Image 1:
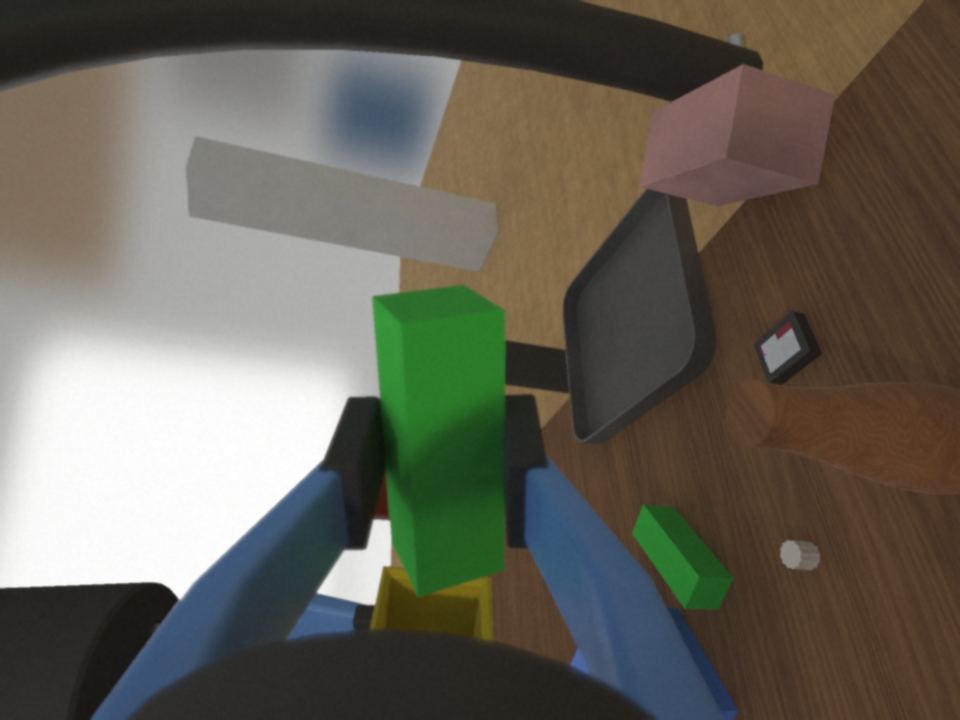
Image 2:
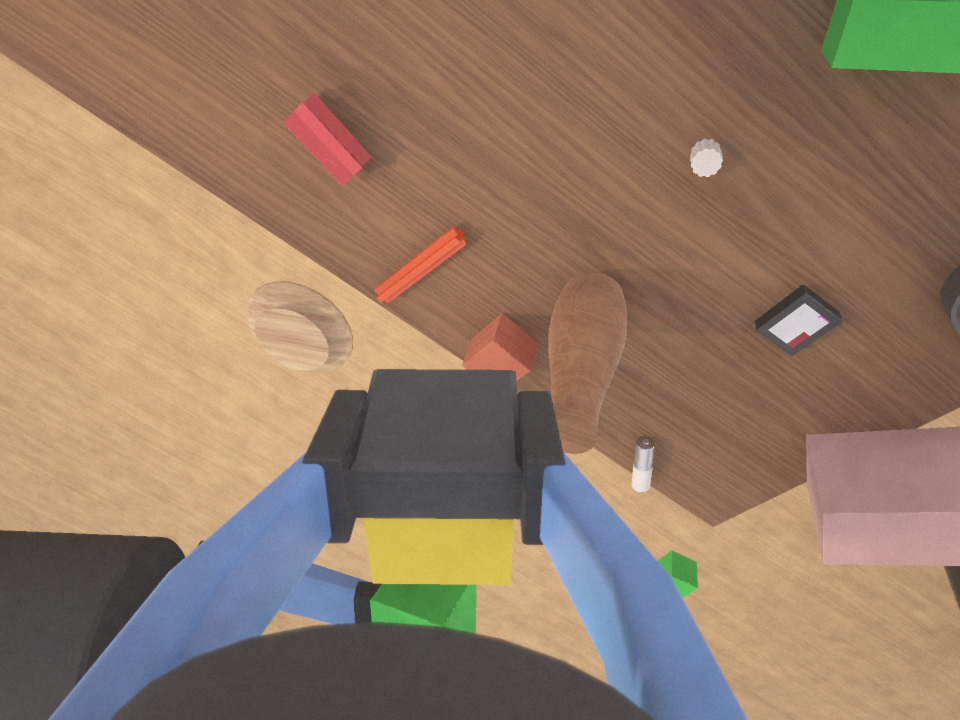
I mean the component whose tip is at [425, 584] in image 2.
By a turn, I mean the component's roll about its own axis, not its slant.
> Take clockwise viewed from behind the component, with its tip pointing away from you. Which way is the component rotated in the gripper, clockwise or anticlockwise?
Anticlockwise
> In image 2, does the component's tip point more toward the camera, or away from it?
Toward
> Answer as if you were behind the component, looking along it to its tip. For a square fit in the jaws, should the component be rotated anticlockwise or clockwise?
Clockwise
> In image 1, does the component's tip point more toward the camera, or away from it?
Away
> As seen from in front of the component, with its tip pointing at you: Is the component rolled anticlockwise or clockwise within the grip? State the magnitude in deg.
Clockwise, 23°
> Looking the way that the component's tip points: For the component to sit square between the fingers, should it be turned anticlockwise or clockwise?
Clockwise
